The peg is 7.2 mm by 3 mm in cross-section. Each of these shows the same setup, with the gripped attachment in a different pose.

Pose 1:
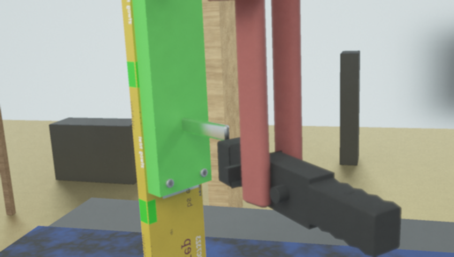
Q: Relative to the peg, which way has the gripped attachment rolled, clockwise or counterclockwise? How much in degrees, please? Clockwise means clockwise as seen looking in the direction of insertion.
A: 0°
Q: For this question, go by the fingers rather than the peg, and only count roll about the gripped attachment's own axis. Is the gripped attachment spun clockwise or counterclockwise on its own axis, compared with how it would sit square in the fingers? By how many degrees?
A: counterclockwise, 1°
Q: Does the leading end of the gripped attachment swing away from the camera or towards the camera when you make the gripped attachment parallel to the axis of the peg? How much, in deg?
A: towards, 11°
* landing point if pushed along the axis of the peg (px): (228, 157)

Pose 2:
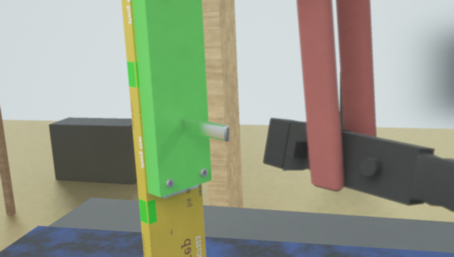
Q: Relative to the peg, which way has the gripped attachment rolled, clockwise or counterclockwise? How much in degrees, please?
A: clockwise, 14°
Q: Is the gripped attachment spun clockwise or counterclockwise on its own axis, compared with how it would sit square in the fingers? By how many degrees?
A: clockwise, 18°
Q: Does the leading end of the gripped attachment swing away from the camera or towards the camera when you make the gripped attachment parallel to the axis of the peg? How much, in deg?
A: away, 2°
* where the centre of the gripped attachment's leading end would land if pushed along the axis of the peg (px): (227, 131)
